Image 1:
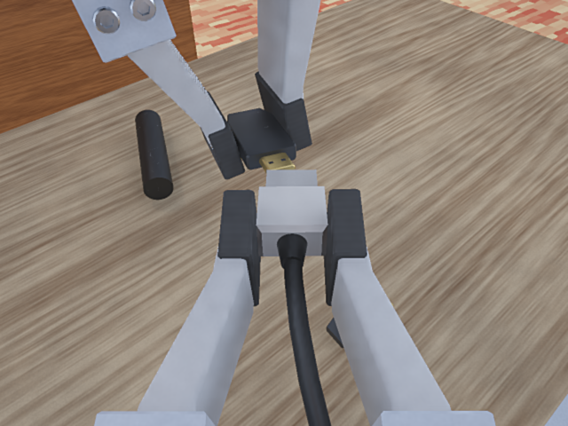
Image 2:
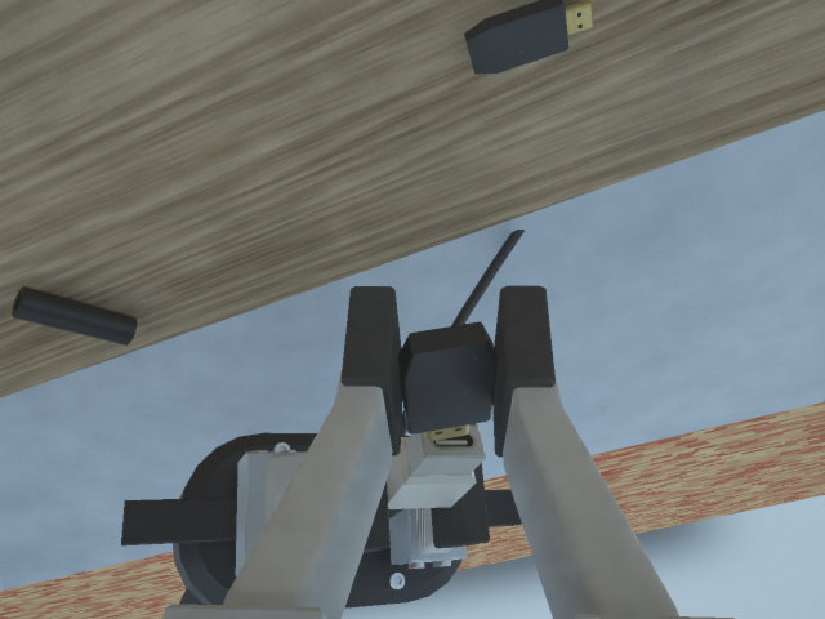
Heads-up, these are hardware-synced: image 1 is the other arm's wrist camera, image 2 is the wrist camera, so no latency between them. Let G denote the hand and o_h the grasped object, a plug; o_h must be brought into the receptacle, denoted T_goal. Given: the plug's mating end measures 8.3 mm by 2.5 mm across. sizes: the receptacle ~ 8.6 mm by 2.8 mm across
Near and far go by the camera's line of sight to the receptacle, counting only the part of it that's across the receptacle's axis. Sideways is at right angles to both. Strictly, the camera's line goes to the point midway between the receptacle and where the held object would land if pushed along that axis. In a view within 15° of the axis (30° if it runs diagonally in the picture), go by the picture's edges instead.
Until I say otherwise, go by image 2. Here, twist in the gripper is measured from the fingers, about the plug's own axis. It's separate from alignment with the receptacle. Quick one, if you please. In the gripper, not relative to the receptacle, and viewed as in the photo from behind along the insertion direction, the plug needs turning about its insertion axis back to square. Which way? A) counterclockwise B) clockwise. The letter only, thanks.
B

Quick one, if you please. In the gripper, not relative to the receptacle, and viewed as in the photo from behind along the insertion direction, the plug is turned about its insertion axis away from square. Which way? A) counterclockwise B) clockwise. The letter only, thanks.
A

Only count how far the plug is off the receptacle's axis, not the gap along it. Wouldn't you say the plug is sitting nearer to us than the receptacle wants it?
Yes

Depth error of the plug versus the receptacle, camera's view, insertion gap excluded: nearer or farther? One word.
nearer

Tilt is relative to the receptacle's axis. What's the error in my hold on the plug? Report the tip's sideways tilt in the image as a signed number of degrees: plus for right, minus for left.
15.4°

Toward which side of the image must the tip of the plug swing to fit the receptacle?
Left

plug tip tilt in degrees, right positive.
15.4

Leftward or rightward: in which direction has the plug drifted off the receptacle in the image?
Leftward

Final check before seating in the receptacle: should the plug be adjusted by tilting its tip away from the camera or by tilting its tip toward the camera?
It should be adjusted by tilting its tip 15.7° toward the camera.
